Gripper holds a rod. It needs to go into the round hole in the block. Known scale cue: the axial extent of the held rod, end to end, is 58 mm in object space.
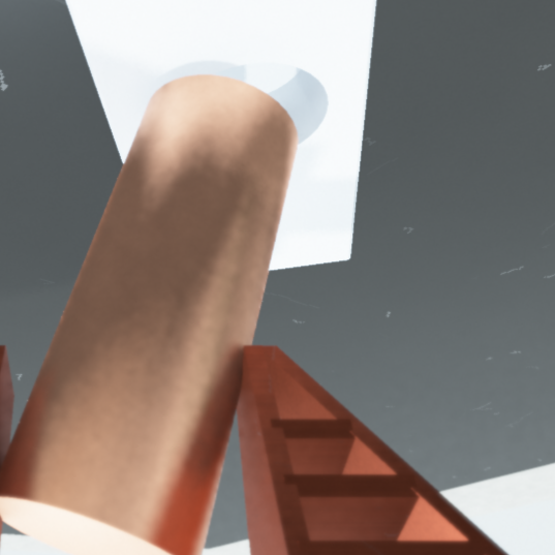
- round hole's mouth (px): x=250, y=116
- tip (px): x=219, y=131
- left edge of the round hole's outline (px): x=174, y=129
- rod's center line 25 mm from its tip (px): x=174, y=274
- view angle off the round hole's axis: 52°
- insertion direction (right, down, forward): [-0.05, -0.82, 0.57]
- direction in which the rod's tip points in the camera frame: [0.30, -0.77, 0.56]
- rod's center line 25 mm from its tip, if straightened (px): x=243, y=284
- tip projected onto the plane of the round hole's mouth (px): x=215, y=101
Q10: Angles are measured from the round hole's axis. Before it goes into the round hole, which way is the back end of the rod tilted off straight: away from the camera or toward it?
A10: The back end is tilted 6° toward the camera.
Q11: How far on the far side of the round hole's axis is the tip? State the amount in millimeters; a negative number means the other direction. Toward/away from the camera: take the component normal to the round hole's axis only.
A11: -5.0
